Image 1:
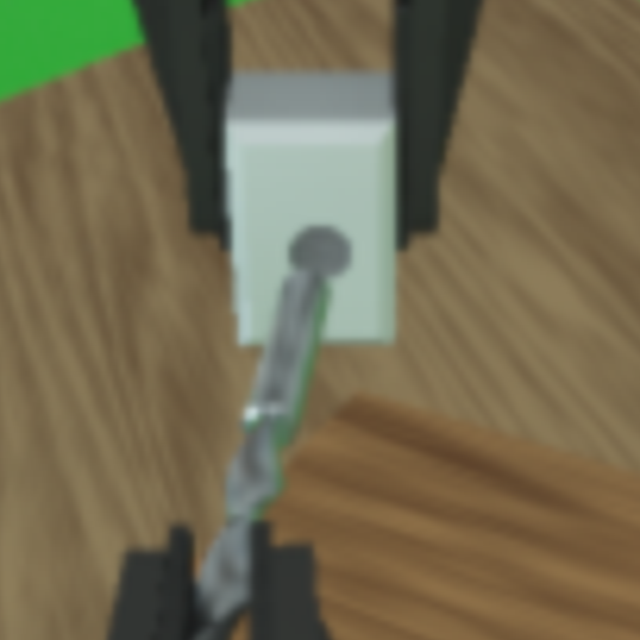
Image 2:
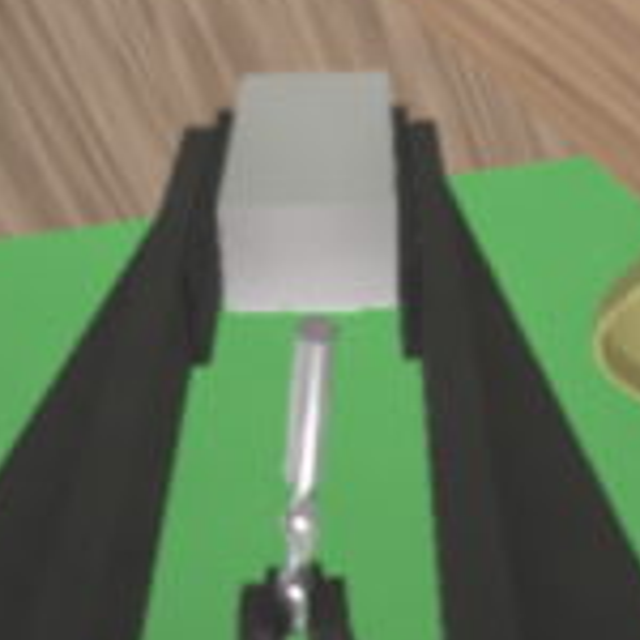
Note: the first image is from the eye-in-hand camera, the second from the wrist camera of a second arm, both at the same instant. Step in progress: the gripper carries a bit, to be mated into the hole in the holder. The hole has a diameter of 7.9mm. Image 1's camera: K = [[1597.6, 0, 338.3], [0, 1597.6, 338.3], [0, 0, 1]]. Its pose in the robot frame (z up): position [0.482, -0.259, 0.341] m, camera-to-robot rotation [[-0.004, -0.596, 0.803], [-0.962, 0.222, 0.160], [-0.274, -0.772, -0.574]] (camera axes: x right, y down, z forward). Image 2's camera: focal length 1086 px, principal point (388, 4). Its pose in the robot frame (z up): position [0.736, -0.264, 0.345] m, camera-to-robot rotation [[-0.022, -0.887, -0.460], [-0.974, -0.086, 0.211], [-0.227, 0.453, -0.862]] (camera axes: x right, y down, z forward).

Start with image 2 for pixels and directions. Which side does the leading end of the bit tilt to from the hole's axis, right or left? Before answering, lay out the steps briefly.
Leading end at (317, 325)
50 mm back along its center line: (293, 584)
If it were straight, that would be at (329, 583)
The difference has a component of 36.1 px left
At about 6.6 px/mm, that's 36.1 / 6.6 = 5.5 mm
Its back end leans asin(5.5 / 50) = 6° that way, so its leading end points right
Answer: right
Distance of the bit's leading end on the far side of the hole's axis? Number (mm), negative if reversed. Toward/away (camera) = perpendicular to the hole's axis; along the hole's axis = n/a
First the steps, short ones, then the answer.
Image 2: leading end at (317, 325), hole at (324, 233)
Image 1: leading end at (306, 288), hole at (320, 253)
Let g be the gap along the axis, d the offset away from image 2's camera, and s the offset to the right in image 2
s ≈ -1.4 mm
In image 2 it looks 12.0 mm out along the axis: 0.81 g - 0.59 d = 12.0
In image 1 it looks 4.0 mm out along the axis: 0.51 g + 0.86 d = 4.0
Solving: g = 12.7 mm, d = -2.9 mm
Answer: -2.9
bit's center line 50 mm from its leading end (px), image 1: (229, 586)
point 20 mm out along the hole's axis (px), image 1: (316, 345)
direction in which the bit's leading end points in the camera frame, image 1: [0.12, -0.55, 0.83]
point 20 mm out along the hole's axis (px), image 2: (329, 351)
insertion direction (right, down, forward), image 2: [-0.01, -0.91, -0.42]
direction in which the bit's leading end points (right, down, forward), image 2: [0.10, -0.91, -0.41]
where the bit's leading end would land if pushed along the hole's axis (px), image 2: (313, 247)
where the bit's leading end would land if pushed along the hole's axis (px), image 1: (309, 232)
